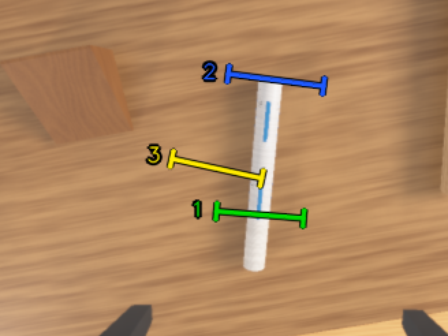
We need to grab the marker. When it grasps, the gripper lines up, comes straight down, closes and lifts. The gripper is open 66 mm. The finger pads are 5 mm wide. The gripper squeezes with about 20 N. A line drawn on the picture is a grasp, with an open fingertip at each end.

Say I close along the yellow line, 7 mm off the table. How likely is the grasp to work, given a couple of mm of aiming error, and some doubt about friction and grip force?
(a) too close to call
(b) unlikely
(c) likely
b
